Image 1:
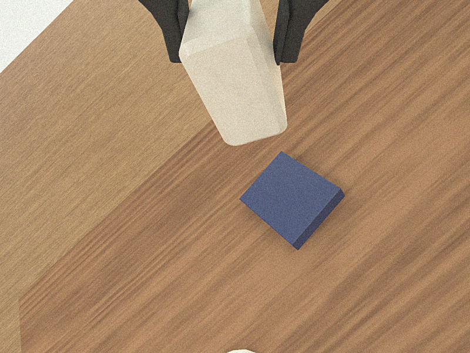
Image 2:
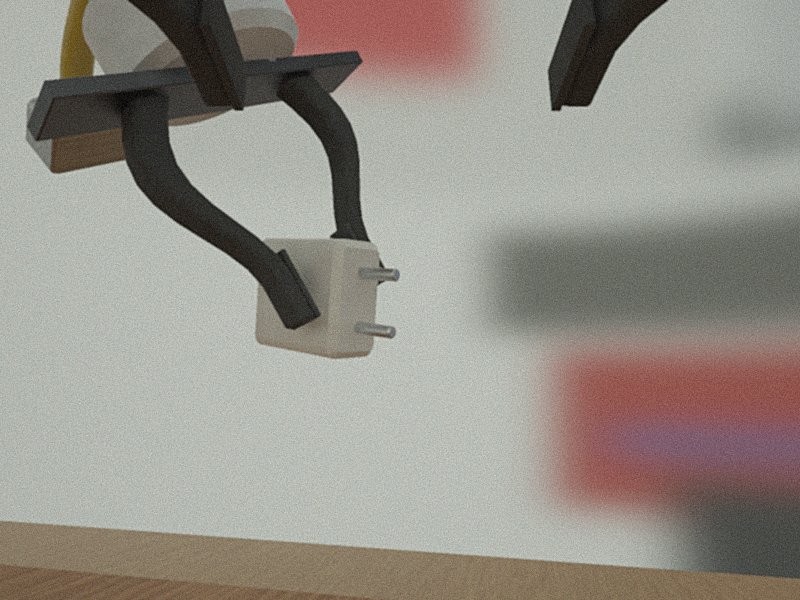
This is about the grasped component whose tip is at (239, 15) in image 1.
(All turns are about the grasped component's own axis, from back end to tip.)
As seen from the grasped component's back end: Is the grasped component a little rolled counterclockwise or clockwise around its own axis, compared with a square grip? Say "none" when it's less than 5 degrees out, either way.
Counterclockwise
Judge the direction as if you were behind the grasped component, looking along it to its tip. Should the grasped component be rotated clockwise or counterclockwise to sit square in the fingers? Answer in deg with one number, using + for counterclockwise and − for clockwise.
-21.7
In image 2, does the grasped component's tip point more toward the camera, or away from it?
Toward
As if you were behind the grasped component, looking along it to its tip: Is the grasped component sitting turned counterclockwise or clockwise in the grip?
Counterclockwise
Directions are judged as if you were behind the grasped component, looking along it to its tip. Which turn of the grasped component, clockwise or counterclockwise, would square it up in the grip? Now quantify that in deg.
Clockwise, 21.7 degrees
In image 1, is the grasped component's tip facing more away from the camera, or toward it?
Away
